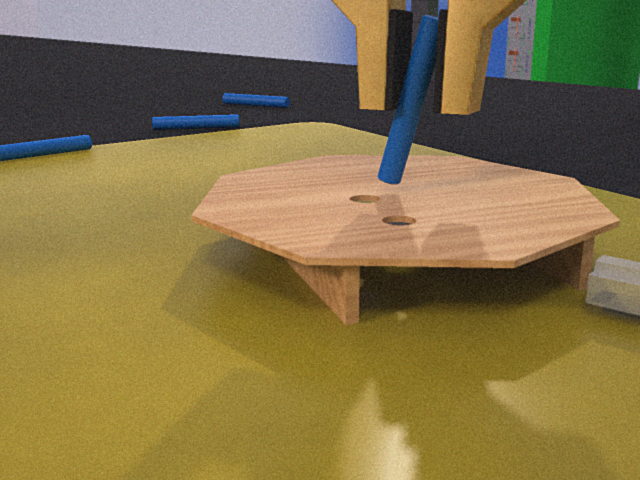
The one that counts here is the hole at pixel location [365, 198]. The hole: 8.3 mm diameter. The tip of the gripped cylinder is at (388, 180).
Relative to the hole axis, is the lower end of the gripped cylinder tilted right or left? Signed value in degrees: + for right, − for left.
-14

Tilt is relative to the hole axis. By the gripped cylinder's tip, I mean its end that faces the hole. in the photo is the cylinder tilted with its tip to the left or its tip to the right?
left

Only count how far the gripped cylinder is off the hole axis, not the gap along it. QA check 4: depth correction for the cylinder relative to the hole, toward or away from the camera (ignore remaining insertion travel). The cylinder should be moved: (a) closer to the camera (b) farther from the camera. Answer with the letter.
a

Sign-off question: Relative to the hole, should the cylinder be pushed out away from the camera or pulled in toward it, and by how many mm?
In toward the camera, 7.2 mm

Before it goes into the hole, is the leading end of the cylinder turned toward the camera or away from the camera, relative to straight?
away

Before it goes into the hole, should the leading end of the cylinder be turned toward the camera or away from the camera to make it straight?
toward

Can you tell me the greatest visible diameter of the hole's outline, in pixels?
31

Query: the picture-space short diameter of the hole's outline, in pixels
8

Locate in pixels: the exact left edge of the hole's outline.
(349, 198)

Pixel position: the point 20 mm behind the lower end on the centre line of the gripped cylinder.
(409, 109)

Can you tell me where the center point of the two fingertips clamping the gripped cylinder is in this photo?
(420, 109)

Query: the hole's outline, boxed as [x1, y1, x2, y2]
[349, 194, 381, 203]

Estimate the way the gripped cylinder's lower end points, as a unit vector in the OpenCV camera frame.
[-0.23, 0.89, 0.40]

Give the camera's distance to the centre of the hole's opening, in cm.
20.7 cm

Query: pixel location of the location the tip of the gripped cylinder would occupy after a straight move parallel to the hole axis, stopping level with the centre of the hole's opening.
(388, 192)

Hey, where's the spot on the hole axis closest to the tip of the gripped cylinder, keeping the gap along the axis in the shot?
(365, 186)

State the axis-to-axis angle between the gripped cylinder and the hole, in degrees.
15
